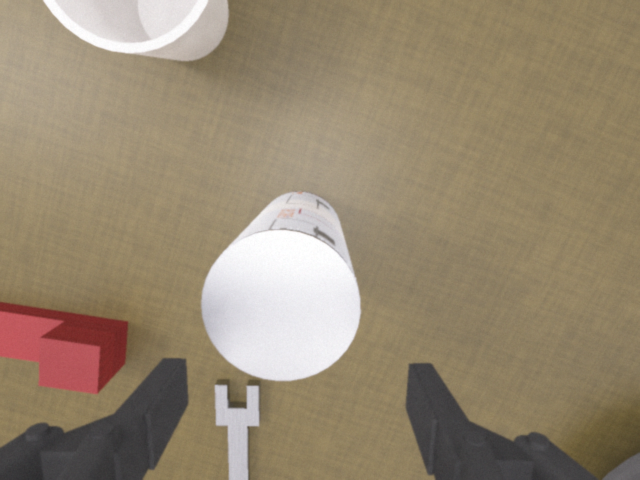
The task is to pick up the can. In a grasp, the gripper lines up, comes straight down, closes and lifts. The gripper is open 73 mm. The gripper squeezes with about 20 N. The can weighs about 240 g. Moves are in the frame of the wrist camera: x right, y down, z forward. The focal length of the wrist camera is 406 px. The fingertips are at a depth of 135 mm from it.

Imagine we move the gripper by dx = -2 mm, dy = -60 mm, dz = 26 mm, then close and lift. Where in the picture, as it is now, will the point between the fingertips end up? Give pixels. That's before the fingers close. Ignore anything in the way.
(295, 208)

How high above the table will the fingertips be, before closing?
101 mm

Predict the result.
A finger catches its edge, and pushes it aside.

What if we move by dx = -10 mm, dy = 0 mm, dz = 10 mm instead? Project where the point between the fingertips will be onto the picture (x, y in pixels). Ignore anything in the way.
(270, 374)

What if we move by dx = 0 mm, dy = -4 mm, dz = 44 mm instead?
(301, 339)
